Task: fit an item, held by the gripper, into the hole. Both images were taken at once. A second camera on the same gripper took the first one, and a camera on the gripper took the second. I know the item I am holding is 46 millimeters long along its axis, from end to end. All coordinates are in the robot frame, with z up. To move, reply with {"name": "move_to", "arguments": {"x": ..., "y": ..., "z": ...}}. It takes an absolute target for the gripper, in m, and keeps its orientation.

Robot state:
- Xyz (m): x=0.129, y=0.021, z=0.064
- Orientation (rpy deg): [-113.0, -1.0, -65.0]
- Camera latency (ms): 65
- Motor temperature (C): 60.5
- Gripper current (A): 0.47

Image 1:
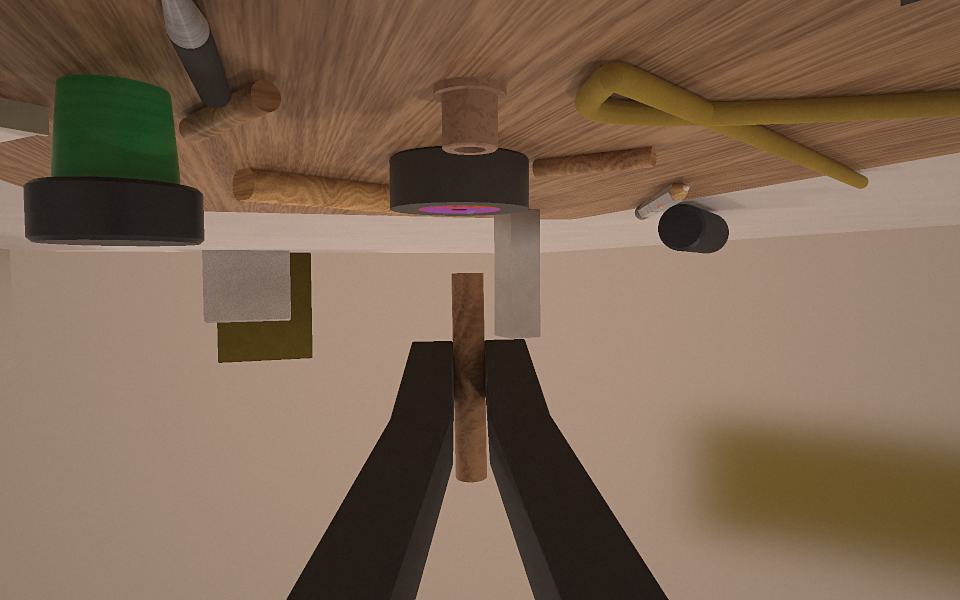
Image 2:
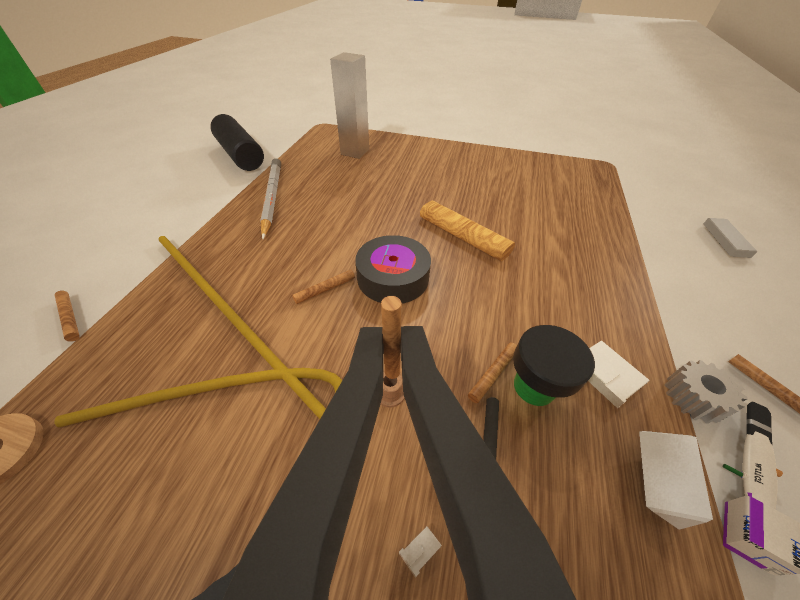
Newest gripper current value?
0.47 A
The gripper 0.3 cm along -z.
{"name": "move_to", "arguments": {"x": 0.129, "y": 0.021, "z": 0.061}}
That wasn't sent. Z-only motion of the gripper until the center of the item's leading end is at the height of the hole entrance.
{"name": "move_to", "arguments": {"x": 0.129, "y": 0.021, "z": 0.035}}
